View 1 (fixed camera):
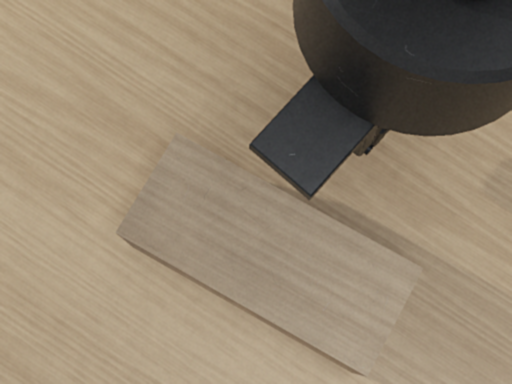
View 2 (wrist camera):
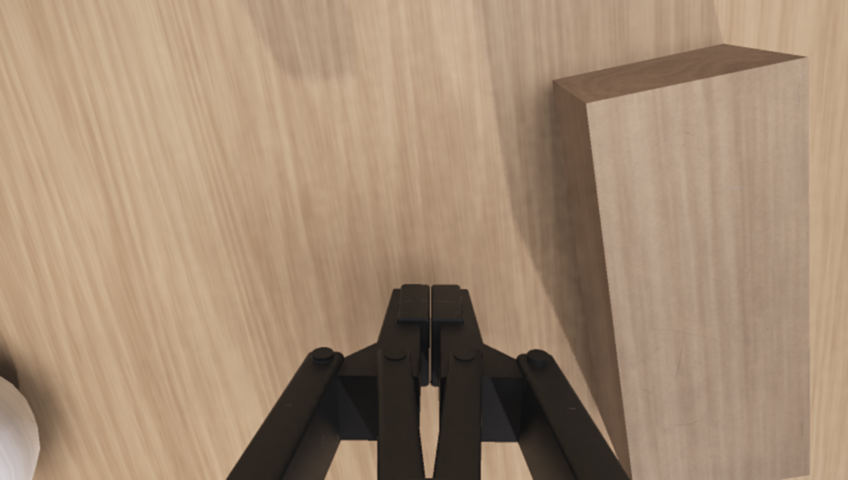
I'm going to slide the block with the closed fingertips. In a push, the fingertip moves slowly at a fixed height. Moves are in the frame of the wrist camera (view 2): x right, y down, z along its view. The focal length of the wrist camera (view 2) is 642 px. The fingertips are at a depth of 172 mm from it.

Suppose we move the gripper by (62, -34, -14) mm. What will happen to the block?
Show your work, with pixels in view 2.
The push goes from (430, 315) to (680, 183).
In view 2, it goes mostly right.
The center of mass is at (679, 274). Projected to the push's height, it's at (702, 300).
The push's line passes above the center of mass.
Pushing right, above the center of mass, turns it clockwise.
Answer: It slides, and turns clockwise by about 30° (seen from above).

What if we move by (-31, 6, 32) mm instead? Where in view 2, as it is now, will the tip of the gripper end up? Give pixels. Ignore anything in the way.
(332, 322)

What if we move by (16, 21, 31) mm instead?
(478, 371)
